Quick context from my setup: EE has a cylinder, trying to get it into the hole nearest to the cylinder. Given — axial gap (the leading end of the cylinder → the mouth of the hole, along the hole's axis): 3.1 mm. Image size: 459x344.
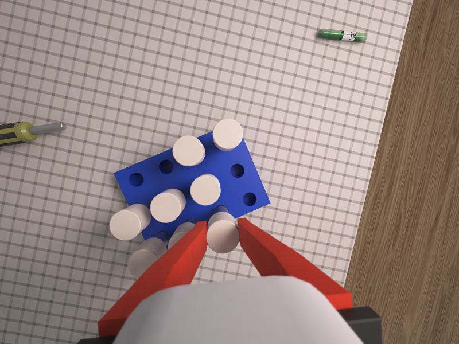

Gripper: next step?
It's lined up and straight, so guide it straight in.
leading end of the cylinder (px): (221, 212)
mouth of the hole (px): (221, 211)
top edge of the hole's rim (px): (221, 204)
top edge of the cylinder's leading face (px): (221, 205)
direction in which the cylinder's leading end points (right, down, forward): [-0.06, -0.03, 1.00]
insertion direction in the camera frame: [-0.06, -0.04, 1.00]
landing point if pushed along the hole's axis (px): (221, 211)
